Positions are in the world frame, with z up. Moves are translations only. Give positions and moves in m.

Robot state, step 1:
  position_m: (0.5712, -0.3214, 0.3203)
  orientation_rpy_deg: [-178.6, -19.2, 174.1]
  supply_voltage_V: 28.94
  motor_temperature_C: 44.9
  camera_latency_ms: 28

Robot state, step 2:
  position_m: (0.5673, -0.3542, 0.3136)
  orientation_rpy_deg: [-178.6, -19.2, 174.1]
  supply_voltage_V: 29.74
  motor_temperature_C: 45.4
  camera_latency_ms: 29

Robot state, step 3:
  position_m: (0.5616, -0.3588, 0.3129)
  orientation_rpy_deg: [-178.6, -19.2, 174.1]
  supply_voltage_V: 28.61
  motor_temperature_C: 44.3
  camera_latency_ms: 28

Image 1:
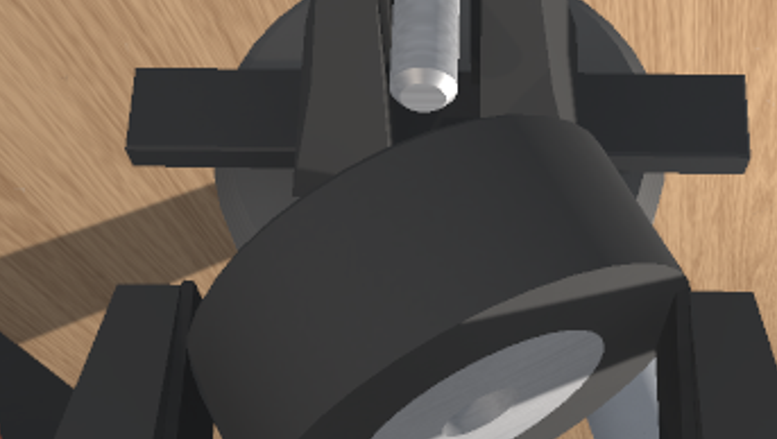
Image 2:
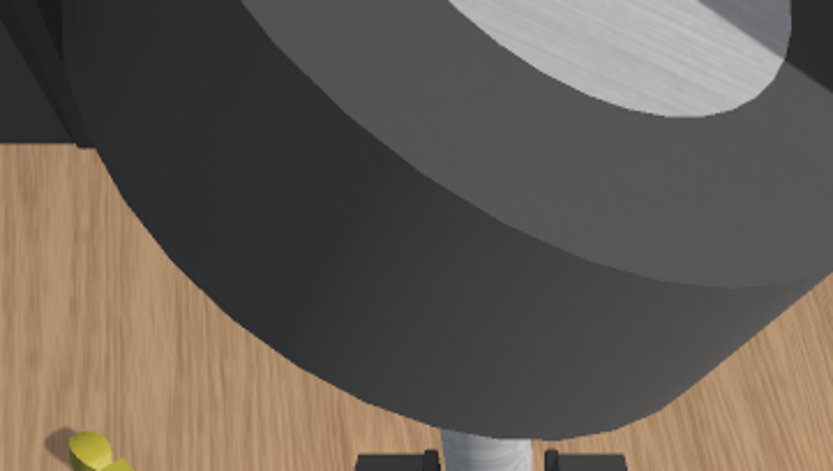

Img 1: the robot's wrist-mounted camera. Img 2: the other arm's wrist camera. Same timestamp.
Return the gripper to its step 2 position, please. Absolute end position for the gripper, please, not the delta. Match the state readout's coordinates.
(0.5673, -0.3542, 0.3136)
